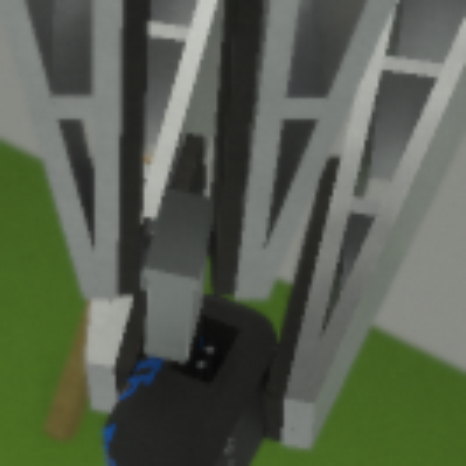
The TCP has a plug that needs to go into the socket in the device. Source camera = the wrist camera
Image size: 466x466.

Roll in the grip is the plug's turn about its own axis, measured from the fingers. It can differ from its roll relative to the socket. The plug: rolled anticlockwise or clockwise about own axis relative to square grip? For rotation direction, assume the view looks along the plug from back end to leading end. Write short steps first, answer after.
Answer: Across its leading end, its midline runs from (151, 324) to (194, 334)
Square in the fingers, that would run from (150, 329) to (194, 329)
So it's rolled about 14° clockwise
Answer: clockwise
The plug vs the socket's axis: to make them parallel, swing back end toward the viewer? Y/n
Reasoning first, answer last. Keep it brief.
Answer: Leading end at (172, 329)
10 mm back along its center line: (177, 281)
If it were straight, that would be at (166, 271)
The difference has a component of 9.9 px toward the viewer
At about 8.62 px/mm, that's 9.9 / 8.62 = 1.1 mm
Its back end leans asin(1.1 / 10) = 6° that way, so its leading end points away from the viewer
Answer: no
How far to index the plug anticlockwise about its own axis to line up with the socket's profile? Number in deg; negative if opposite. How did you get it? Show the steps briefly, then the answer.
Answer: Across its leading end, its midline runs from (151, 324) to (194, 334)
Matched to the socket, that would run from (152, 320) to (192, 338)
So it's rolled about 13° anticlockwise
Answer: -13
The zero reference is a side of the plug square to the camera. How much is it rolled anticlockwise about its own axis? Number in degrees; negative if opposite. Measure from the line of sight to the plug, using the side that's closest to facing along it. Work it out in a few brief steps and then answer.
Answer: Across its leading end, its midline runs from (151, 324) to (194, 334)
Square to the camera, that would run from (150, 327) to (194, 331)
So it's rolled about 8° clockwise
Answer: -8
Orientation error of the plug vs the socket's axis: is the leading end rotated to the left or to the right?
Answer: left
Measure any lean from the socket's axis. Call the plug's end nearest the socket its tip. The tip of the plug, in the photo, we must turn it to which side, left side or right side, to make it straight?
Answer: right
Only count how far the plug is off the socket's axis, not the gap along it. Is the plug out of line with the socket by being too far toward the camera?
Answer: No
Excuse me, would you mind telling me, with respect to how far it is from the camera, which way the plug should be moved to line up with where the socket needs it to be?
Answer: Nearer the camera
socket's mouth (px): (204, 348)
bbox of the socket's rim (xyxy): [167, 313, 241, 385]
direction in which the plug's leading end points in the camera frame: [-0.03, 0.34, 0.94]
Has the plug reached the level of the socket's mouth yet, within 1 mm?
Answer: yes
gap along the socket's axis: 0.9 mm
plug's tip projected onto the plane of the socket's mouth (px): (173, 334)
